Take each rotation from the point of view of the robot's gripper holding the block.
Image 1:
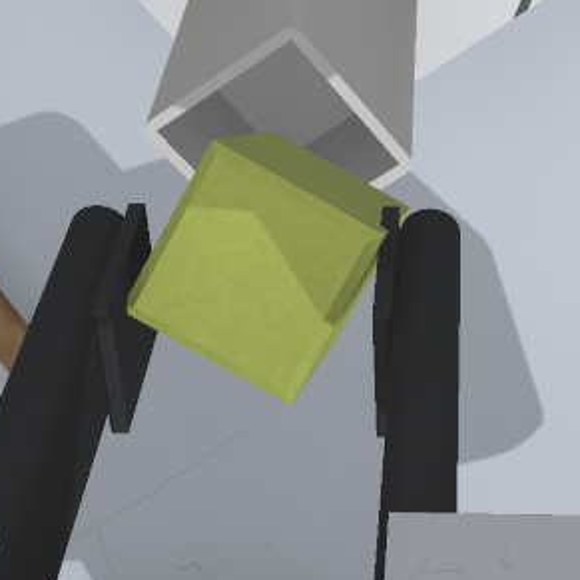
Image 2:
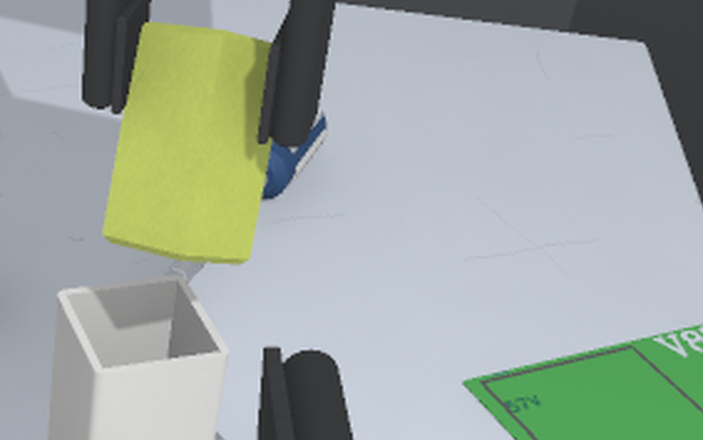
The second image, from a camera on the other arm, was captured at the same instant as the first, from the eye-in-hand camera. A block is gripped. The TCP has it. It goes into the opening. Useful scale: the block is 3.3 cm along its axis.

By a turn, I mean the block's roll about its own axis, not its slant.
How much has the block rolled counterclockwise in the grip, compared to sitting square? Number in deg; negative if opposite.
-29

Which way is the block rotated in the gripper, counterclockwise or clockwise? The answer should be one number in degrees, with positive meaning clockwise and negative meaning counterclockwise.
+29
